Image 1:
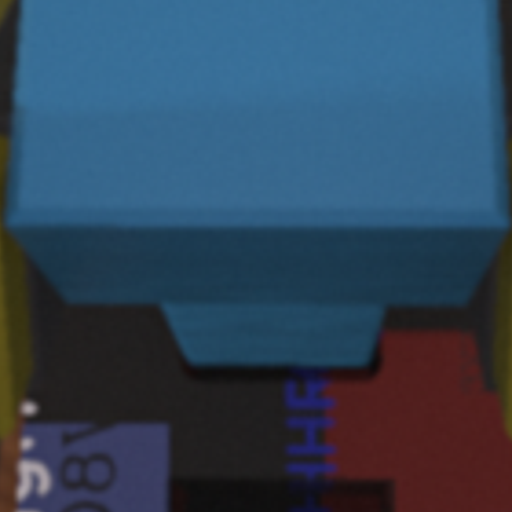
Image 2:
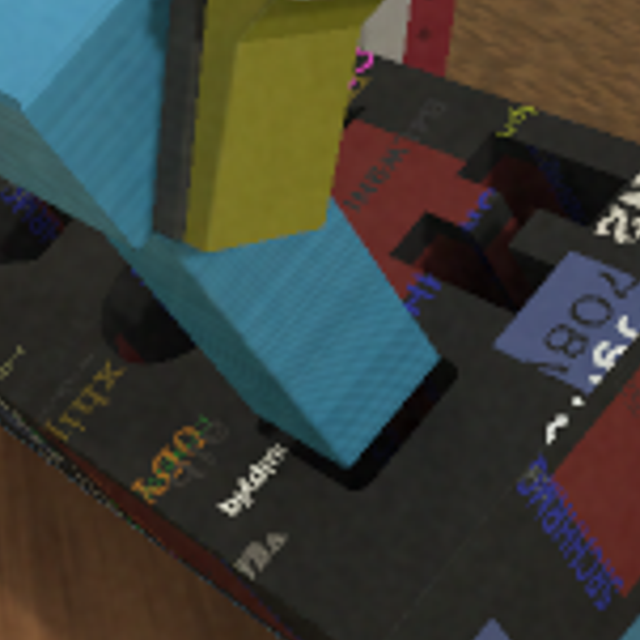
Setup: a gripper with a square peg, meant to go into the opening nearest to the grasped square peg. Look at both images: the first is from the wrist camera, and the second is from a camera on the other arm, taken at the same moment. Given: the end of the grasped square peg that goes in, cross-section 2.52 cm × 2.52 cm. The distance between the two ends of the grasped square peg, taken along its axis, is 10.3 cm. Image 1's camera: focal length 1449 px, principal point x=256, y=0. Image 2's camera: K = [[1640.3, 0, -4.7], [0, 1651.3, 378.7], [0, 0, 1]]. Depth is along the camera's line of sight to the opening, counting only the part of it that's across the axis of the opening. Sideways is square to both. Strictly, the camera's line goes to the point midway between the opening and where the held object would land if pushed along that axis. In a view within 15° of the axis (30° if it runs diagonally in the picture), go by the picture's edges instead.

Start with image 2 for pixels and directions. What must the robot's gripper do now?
It's lined up and straight, so slide it straight in.
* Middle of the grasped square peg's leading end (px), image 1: x=278, y=272
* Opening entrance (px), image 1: x=281, y=280
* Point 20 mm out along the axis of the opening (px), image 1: x=279, y=249
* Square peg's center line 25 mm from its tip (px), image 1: x=275, y=231
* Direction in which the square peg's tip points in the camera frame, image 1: [0.03, 0.38, 0.93]
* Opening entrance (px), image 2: x=354, y=399
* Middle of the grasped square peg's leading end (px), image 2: x=342, y=383
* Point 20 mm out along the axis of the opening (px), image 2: x=307, y=337
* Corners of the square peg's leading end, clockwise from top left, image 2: x=338, y=303, x=441, y=355, x=347, y=469, x=249, y=409
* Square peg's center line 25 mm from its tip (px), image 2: x=281, y=303
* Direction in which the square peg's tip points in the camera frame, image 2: [0.54, 0.53, 0.66]
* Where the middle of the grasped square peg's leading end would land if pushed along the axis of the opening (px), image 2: x=355, y=400
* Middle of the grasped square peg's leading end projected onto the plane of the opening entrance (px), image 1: x=279, y=280
